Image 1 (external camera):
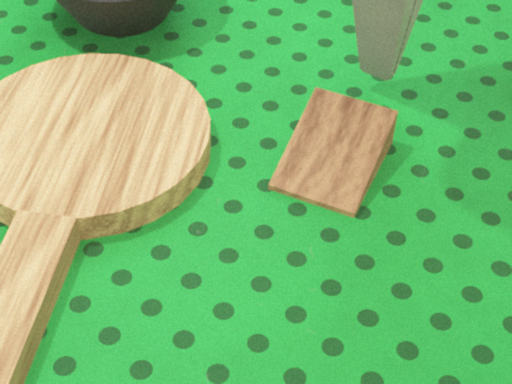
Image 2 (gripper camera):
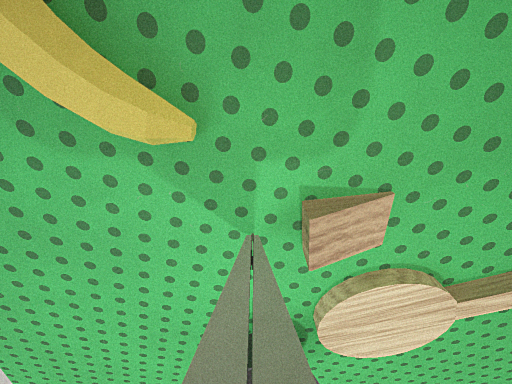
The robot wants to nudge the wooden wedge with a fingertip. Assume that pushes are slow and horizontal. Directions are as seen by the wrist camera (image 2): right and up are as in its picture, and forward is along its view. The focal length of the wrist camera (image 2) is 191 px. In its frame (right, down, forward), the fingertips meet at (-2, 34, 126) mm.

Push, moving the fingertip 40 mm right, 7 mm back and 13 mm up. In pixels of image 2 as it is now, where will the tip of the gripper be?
(317, 224)

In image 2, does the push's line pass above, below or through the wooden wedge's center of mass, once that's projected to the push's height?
Above it

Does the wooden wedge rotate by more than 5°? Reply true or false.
true

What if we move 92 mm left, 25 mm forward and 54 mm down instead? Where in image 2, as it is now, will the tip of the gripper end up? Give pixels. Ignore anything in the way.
(137, 303)

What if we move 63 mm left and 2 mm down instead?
(157, 245)

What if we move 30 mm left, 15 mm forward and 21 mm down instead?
(212, 266)

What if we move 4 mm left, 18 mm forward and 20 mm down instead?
(246, 262)
